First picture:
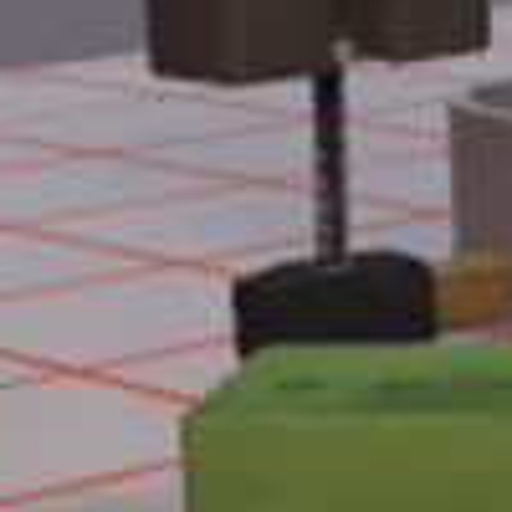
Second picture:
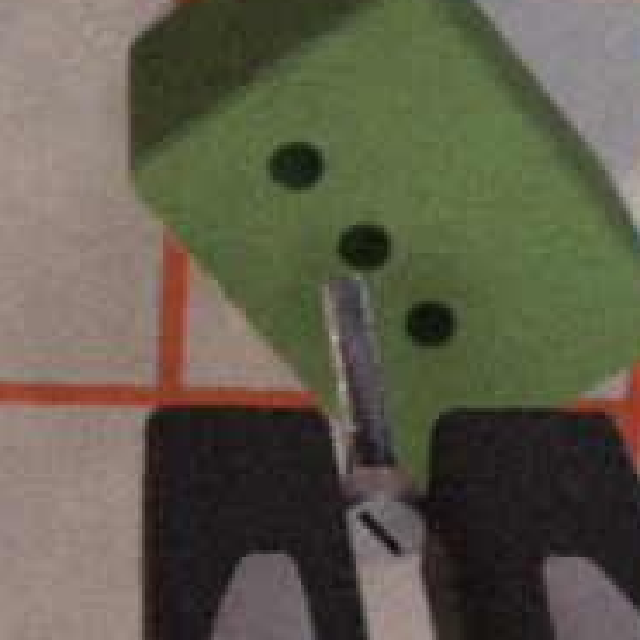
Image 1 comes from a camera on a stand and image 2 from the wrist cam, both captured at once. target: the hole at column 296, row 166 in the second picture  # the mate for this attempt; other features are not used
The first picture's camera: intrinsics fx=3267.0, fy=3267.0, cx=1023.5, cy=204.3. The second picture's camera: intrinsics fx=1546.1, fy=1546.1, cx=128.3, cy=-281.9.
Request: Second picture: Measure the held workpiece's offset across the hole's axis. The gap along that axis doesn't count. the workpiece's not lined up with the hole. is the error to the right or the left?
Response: to the right

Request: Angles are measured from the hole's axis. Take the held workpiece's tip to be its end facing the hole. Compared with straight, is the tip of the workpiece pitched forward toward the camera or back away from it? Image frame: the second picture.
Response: The tip is pitched forward toward the camera.

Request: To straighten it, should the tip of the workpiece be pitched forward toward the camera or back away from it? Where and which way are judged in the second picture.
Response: The tip should be pitched back away from the camera.

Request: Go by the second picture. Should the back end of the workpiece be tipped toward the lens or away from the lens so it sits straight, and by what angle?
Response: Toward the lens, 4°

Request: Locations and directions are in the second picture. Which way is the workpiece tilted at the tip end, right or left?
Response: Right

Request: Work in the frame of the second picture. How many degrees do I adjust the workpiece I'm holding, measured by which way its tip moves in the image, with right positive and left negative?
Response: -2°

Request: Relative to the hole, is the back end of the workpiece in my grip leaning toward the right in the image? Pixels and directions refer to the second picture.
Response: No

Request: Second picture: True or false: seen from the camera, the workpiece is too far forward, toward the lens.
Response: False

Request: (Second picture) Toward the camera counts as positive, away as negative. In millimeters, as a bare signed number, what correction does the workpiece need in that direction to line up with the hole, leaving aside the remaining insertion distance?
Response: 3.3

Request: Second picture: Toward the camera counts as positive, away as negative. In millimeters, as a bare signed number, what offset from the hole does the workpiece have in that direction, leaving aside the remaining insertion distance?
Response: -3.3
